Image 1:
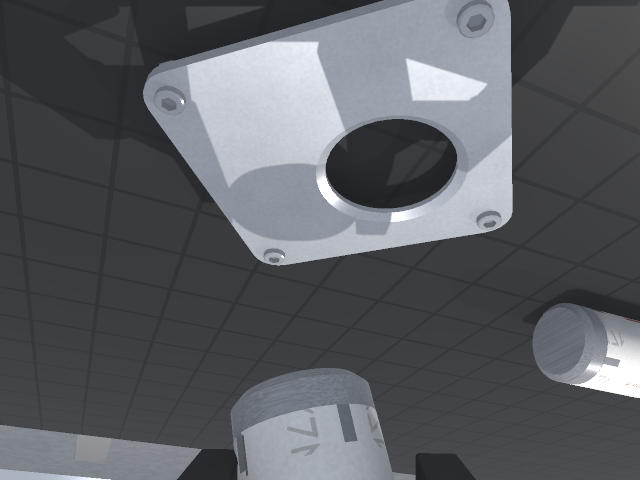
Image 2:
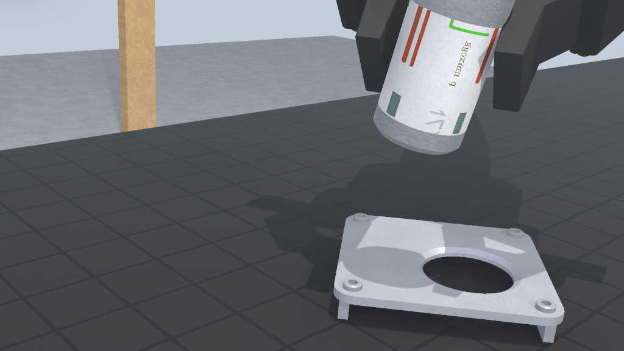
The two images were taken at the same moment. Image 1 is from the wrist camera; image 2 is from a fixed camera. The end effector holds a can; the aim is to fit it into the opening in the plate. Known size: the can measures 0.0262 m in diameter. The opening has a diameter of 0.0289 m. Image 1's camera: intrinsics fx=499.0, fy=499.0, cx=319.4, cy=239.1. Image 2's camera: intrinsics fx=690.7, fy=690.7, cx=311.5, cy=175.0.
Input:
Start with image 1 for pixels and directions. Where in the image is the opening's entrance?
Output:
(391,175)
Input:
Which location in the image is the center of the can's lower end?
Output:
(299,391)
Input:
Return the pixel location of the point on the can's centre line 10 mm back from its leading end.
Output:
(309,446)
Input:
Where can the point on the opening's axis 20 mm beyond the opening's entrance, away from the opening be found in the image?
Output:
(397,249)
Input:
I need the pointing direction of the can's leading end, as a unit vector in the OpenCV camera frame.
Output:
[-0.20, -0.81, 0.55]
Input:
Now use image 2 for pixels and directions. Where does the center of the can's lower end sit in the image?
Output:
(414,136)
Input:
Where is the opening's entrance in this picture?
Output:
(468,268)
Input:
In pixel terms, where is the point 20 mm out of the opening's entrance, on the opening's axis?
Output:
(477,210)
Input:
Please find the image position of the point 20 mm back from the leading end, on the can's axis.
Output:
(436,72)
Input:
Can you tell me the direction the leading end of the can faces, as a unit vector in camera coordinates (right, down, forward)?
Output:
[-0.24, 0.87, 0.44]
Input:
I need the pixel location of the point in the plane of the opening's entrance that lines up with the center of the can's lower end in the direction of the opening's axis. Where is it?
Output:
(399,271)
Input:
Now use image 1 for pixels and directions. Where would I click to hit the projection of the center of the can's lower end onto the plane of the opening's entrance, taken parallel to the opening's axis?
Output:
(307,214)
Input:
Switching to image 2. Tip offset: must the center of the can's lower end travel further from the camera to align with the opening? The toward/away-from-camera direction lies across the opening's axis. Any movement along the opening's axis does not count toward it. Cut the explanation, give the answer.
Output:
Yes
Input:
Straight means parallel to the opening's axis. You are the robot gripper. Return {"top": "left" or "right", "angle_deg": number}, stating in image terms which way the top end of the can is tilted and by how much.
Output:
{"top": "right", "angle_deg": 12}
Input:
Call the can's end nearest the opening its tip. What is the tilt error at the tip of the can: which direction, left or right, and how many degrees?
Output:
Left, 12°
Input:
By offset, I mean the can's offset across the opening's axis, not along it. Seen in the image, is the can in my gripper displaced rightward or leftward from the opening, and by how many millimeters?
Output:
Leftward, 21.0 mm
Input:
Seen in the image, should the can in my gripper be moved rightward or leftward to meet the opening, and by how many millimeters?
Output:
Rightward, 21.0 mm
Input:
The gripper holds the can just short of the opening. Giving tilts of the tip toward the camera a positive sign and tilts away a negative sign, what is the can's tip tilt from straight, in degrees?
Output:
-5°
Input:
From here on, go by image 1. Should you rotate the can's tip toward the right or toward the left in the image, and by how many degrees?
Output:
Toward the right, 13°
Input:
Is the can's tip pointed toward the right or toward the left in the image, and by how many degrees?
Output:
Toward the left, 13°
